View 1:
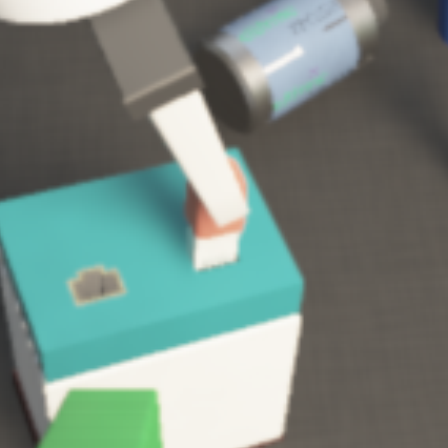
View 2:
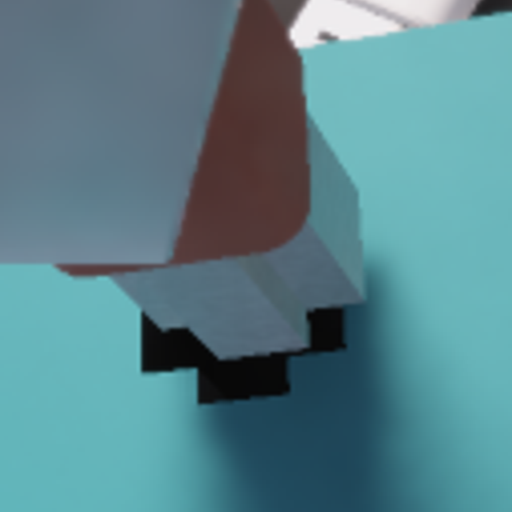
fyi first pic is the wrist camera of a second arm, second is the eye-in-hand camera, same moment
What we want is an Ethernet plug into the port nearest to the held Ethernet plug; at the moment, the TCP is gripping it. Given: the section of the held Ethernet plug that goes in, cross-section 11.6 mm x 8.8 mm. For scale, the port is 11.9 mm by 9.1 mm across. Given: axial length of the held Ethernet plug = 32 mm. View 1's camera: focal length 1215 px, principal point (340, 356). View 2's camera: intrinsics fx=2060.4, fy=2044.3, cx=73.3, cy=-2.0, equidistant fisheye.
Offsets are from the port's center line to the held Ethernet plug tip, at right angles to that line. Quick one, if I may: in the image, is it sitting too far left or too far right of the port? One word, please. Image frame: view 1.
left

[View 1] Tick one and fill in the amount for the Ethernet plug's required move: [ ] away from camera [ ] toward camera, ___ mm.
Away from camera, 2.1 mm

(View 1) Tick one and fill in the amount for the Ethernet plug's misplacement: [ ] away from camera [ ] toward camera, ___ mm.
Toward camera, 2.1 mm
